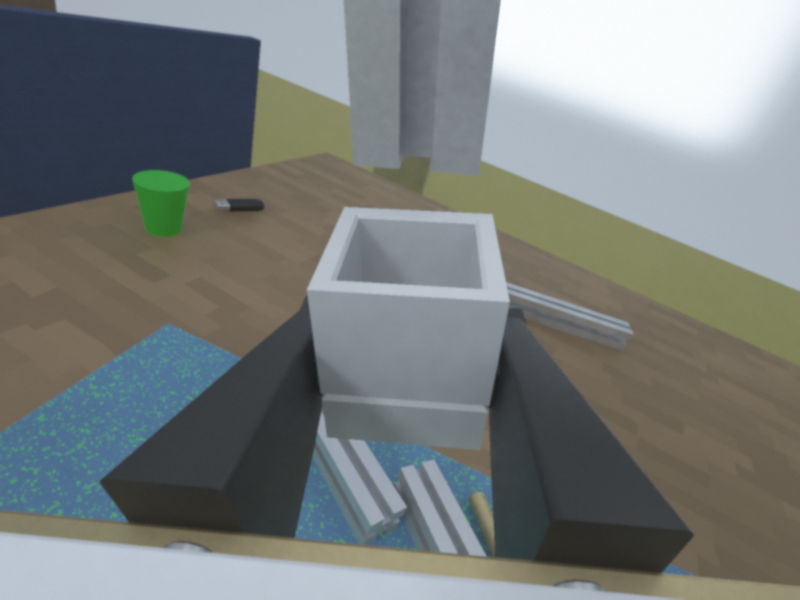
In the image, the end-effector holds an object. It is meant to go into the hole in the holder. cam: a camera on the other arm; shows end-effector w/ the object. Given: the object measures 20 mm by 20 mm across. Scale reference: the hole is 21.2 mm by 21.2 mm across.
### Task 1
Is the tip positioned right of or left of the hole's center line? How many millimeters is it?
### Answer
right, 1.1 mm
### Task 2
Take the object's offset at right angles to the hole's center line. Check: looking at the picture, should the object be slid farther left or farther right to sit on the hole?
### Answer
Farther left
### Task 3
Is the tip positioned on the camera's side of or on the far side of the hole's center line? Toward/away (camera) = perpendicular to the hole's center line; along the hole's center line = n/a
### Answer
far side
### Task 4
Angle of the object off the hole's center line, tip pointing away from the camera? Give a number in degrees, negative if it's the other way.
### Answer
4
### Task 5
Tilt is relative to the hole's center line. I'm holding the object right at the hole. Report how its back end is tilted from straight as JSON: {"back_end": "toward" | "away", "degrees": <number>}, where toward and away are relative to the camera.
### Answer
{"back_end": "toward", "degrees": 4}
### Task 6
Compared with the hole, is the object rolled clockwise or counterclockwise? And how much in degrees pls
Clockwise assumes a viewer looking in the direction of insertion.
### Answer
clockwise, 5 degrees
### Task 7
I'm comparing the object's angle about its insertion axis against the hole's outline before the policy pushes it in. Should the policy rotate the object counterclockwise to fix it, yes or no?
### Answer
Yes.
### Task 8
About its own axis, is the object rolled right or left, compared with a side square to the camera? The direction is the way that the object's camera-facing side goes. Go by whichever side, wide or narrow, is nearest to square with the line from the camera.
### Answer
left
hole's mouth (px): [413, 246]
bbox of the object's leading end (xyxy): [353, 124, 482, 175]
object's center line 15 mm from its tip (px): [427, 50]
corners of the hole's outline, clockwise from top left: [358, 215], [475, 221], [483, 286], [335, 278]
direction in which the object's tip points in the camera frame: [-0.01, 0.77, 0.64]
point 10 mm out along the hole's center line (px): [415, 187]
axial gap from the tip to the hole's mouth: 11.4 mm
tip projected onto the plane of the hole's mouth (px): [420, 207]
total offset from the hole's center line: 15.3 mm
